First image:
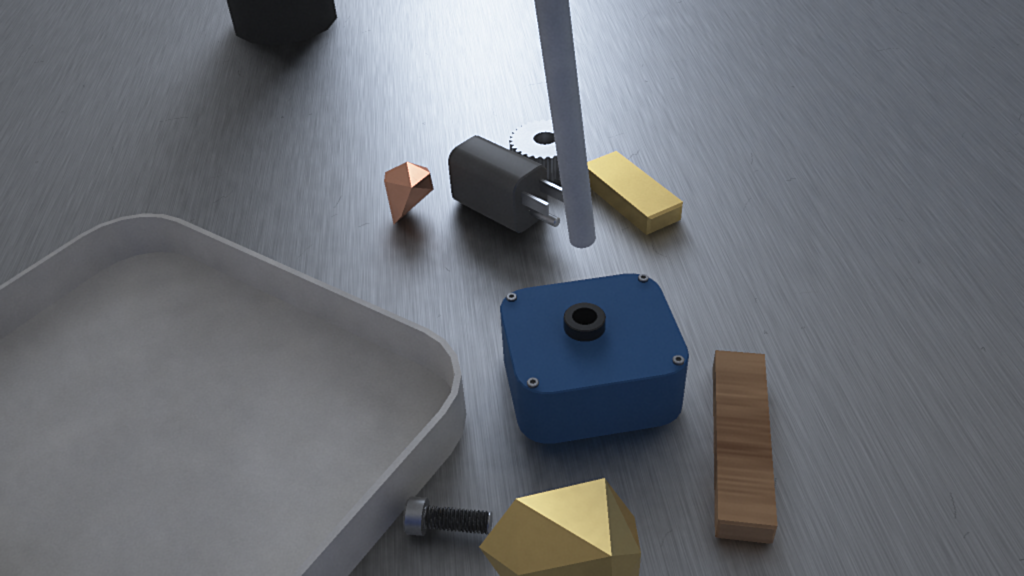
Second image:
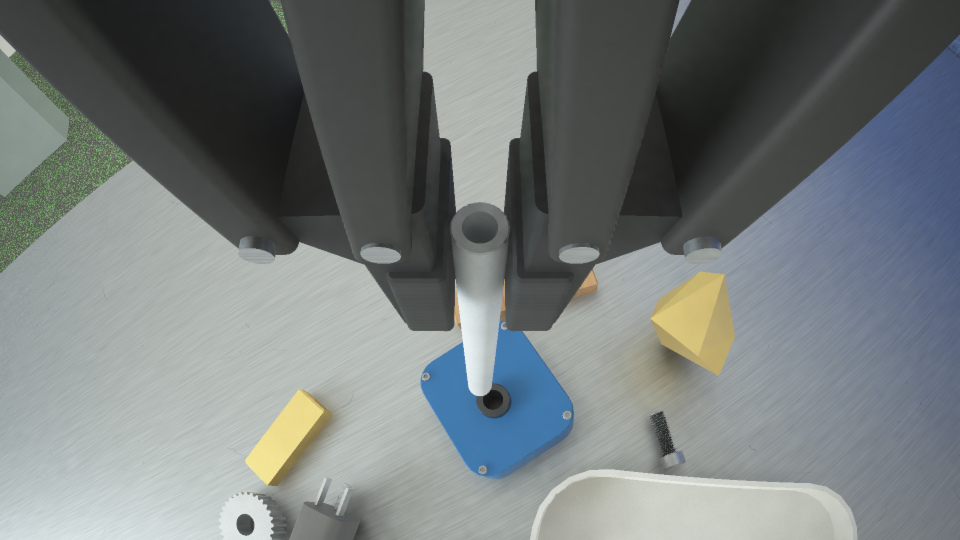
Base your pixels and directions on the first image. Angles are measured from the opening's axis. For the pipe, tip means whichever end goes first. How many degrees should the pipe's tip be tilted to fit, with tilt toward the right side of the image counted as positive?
-6°
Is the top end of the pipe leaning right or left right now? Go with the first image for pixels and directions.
Left
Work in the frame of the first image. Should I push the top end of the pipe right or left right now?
Right
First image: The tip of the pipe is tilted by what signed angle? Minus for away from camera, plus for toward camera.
-8°
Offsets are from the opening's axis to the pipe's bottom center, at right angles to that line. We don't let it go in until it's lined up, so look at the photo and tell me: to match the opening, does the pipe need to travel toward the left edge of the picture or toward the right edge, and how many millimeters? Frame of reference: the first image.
Toward the right edge, 1.1 mm
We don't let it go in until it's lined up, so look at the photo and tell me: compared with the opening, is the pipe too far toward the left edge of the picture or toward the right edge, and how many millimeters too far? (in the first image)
Toward the left edge, 1.1 mm
